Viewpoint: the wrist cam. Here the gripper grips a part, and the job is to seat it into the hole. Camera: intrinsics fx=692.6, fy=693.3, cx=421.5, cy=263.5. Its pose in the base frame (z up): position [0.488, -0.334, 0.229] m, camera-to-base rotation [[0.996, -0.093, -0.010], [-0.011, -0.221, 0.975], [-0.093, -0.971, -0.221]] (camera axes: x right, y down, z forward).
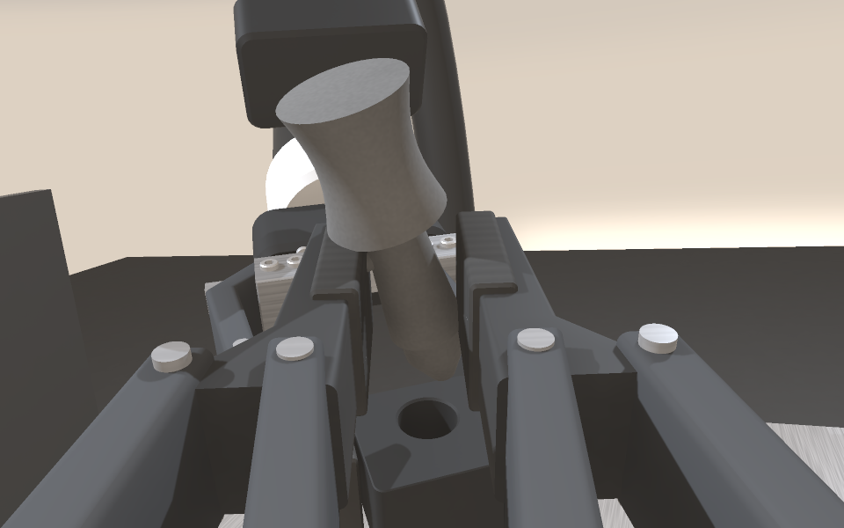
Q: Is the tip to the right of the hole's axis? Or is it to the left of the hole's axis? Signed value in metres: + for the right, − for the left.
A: +0.0035
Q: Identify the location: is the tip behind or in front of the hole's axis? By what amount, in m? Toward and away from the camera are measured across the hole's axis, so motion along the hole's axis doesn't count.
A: behind, 0.0017 m
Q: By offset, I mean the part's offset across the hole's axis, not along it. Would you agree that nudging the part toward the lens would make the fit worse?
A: No
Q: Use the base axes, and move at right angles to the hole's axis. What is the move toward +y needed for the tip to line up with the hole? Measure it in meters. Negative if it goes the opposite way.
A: -0.0015
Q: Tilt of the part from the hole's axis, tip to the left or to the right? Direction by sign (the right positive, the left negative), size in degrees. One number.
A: +14
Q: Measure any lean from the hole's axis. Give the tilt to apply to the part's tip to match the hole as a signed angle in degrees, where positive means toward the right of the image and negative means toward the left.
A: -14°
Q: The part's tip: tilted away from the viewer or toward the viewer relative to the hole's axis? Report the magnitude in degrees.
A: away, 10°
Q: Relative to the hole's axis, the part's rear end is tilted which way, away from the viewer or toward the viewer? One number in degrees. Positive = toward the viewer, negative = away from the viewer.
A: +10
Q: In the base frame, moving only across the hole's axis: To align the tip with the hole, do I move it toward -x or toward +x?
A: -x
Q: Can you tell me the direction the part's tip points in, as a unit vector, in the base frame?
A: [0.18, 0.39, -0.90]
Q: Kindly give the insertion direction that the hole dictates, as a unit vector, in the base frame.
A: [-0.06, 0.24, -0.97]
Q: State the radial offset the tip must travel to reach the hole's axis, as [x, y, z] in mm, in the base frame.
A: [-3.5, -1.5, -0.2]
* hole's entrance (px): [427, 417]
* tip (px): [443, 371]
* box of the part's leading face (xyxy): [431, 362, 455, 381]
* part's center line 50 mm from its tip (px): [368, 163]
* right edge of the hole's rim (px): [457, 416]
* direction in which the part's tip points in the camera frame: [0.26, 0.77, 0.58]
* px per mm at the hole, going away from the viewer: 3.1
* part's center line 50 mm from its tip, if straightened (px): [439, 134]
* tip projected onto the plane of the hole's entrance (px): [444, 411]
